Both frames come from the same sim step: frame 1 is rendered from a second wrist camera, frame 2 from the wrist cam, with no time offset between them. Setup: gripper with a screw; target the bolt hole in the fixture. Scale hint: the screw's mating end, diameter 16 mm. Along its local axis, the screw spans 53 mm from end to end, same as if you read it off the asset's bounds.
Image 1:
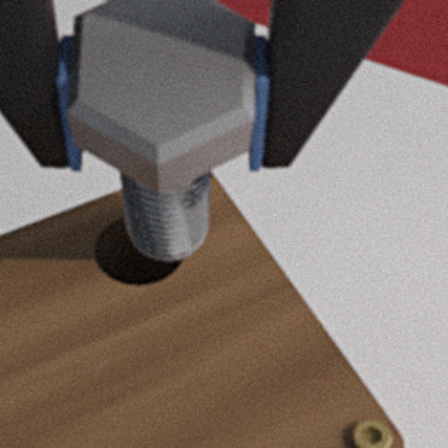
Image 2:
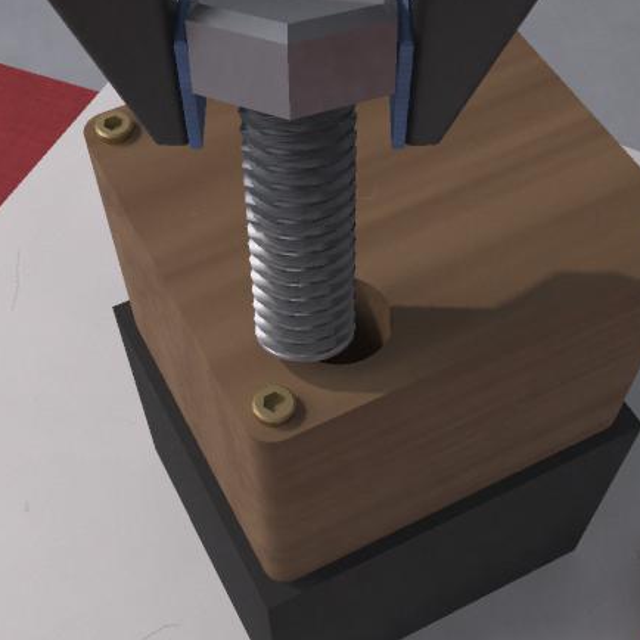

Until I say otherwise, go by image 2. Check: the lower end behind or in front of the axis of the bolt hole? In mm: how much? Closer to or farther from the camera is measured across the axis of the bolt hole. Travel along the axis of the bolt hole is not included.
4 mm in front

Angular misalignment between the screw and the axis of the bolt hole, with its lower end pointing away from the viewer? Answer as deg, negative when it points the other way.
-18

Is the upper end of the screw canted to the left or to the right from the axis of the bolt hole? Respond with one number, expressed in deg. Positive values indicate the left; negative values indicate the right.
1
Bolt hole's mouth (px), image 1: (139, 249)
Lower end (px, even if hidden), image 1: (167, 223)
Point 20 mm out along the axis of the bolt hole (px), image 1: (133, 173)
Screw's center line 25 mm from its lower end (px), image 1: (165, 160)
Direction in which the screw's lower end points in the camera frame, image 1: [-0.01, 0.20, 0.98]
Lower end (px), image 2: (305, 332)
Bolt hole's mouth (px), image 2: (338, 319)
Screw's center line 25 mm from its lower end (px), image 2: (300, 190)
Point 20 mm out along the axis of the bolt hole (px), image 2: (340, 237)
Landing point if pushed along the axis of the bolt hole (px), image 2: (305, 341)
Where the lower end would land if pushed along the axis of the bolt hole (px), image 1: (167, 232)

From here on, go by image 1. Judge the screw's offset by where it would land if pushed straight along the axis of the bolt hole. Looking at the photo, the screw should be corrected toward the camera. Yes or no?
Yes

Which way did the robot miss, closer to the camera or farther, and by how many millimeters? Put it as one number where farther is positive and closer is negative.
+4 mm

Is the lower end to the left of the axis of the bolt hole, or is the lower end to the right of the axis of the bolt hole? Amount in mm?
6 mm right

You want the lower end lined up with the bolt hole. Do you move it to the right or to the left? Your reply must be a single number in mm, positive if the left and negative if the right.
6
